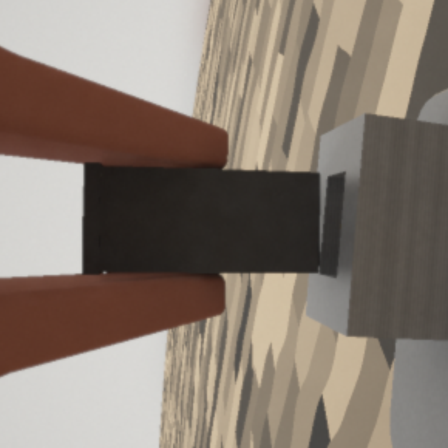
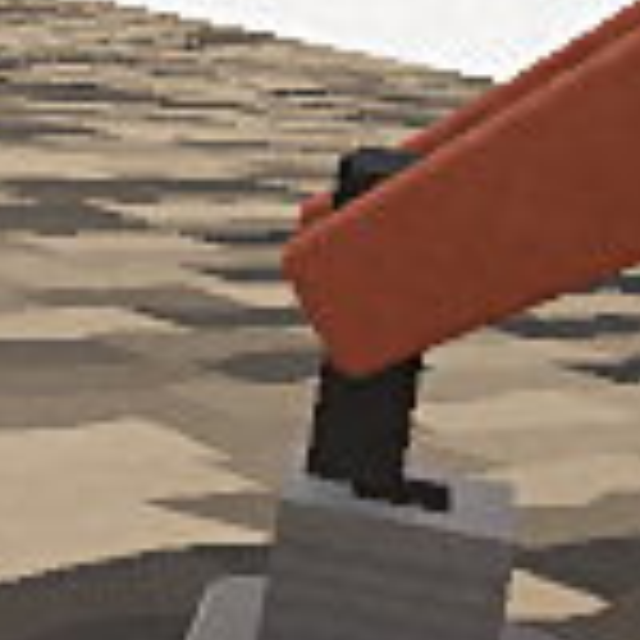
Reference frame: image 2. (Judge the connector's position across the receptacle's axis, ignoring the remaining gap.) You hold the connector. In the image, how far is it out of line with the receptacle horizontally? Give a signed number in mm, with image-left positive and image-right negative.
+4.4 mm
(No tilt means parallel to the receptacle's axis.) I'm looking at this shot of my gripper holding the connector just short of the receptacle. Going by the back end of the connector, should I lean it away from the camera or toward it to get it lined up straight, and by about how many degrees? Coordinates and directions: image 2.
Away from the camera, 4°
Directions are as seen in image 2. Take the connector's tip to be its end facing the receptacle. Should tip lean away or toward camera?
toward
